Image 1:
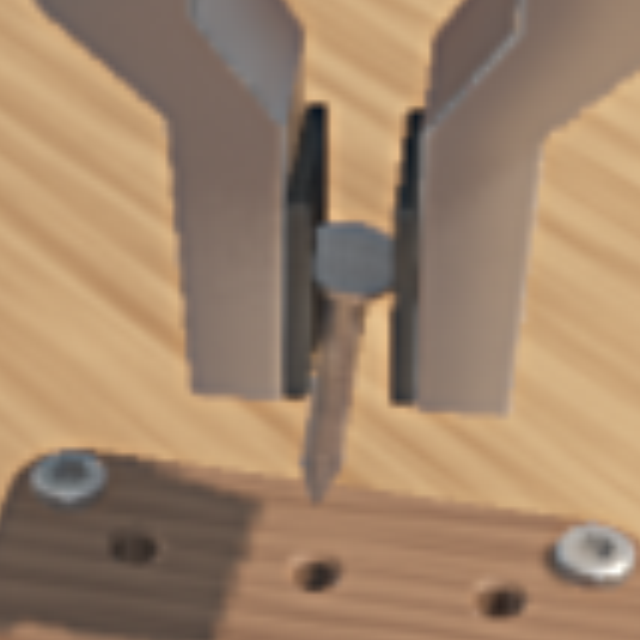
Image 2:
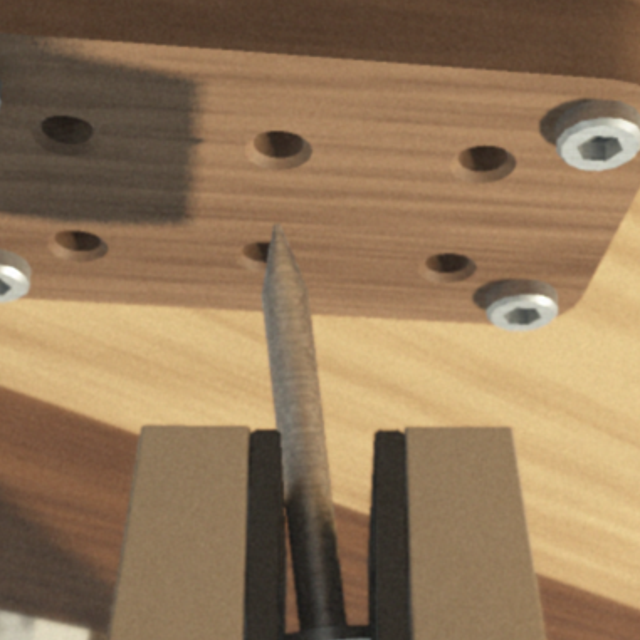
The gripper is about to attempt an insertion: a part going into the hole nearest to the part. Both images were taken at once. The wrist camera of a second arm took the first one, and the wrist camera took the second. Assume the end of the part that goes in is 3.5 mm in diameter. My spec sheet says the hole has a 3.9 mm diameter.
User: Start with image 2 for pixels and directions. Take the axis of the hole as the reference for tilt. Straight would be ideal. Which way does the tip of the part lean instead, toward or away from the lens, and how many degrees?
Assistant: Toward the lens, 11°
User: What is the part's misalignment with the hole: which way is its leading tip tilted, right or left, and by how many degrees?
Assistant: Left, 7 degrees
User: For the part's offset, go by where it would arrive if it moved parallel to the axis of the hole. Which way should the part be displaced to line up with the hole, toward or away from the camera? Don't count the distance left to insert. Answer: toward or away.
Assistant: away
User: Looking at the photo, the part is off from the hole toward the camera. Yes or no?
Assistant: Yes
